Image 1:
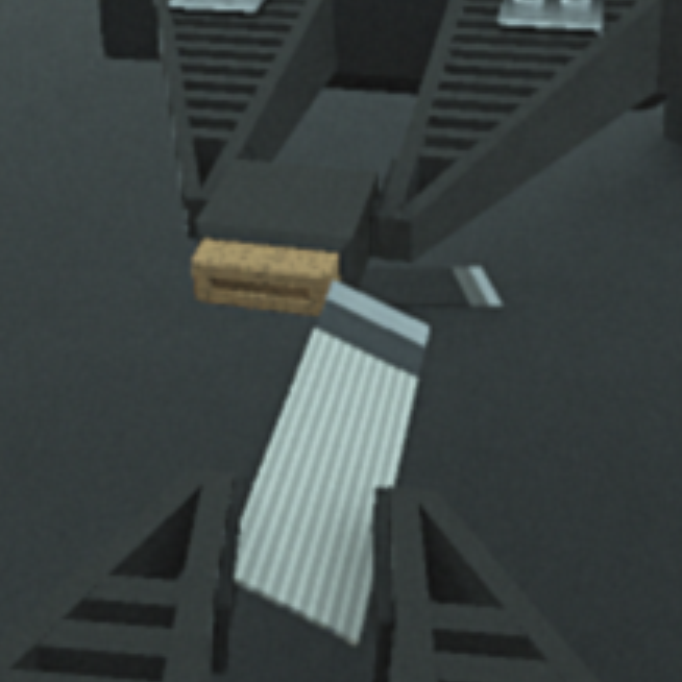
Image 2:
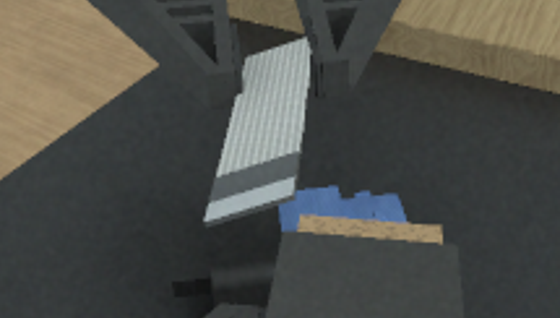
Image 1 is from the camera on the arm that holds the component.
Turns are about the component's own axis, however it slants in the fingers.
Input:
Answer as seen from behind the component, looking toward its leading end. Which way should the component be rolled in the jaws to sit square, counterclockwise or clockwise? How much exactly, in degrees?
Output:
19 degrees counterclockwise
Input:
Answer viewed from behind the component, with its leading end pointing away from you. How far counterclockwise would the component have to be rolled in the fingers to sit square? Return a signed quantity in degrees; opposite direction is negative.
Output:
19
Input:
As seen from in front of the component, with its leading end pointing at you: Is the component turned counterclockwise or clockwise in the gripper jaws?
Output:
Counterclockwise
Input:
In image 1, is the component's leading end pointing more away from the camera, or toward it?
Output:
Away
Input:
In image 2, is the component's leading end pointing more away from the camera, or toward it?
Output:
Toward
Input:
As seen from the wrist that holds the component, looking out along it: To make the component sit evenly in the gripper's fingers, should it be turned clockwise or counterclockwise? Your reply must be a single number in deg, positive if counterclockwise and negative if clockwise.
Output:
19
